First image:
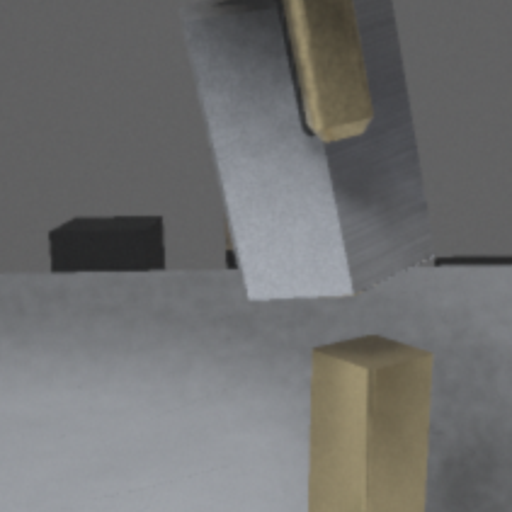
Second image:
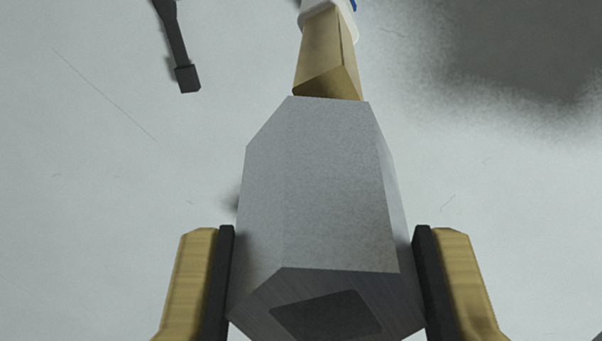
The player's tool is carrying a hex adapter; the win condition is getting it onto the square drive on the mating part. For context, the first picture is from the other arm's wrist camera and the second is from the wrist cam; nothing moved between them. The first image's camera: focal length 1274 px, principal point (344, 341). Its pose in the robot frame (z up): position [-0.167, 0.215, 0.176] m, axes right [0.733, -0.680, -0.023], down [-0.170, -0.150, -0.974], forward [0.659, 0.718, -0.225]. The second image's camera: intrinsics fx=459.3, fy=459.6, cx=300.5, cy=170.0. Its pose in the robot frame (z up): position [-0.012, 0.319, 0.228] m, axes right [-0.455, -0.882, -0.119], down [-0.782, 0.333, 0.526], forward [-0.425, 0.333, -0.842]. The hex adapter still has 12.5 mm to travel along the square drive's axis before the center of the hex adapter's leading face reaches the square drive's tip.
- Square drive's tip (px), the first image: (372, 351)
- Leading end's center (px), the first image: (333, 263)
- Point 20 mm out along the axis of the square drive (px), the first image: (377, 211)
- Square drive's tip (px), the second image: (329, 101)
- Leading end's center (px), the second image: (319, 150)
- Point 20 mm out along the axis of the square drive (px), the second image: (329, 142)
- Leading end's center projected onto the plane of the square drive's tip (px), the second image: (320, 124)
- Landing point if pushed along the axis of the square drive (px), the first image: (331, 349)
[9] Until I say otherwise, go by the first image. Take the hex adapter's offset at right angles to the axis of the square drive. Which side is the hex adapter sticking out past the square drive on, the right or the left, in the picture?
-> left
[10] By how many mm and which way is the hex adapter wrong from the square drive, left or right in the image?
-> 5.8 mm left
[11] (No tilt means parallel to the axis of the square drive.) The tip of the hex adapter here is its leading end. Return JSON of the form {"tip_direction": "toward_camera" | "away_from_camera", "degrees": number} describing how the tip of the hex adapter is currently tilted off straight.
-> {"tip_direction": "away_from_camera", "degrees": 6.6}
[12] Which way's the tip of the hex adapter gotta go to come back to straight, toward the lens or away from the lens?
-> Toward
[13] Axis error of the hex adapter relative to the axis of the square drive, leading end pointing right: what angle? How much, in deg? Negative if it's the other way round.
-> 12.3
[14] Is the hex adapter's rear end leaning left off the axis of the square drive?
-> Yes
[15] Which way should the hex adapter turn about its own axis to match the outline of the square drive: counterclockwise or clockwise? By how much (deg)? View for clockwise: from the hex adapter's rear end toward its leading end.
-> 2.8° counterclockwise
